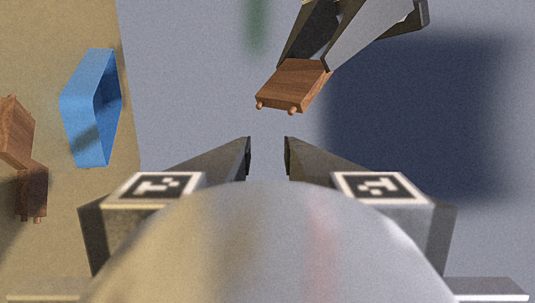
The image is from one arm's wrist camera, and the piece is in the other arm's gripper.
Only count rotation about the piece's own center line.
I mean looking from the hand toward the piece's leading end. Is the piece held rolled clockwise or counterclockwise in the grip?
counterclockwise

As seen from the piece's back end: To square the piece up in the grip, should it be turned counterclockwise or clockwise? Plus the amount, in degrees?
16° clockwise

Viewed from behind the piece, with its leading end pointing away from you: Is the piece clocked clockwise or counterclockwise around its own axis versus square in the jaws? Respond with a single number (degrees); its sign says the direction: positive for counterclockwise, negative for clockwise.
16
